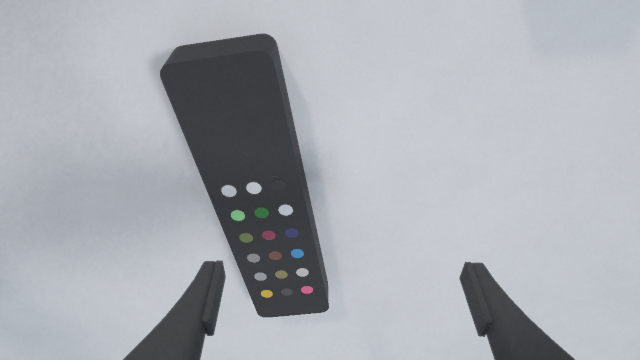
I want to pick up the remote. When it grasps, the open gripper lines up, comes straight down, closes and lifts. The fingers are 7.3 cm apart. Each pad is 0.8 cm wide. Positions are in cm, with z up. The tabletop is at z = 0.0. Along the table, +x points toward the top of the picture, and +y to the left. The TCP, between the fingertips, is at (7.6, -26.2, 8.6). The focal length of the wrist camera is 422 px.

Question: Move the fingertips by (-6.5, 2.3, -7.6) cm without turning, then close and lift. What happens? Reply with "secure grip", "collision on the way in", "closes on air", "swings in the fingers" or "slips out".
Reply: secure grip

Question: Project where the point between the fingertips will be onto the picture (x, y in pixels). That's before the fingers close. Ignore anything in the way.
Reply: (289, 236)

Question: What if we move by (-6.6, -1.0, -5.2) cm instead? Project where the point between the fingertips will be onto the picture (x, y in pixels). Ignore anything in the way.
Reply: (352, 271)

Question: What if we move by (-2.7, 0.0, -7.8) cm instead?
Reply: (333, 178)
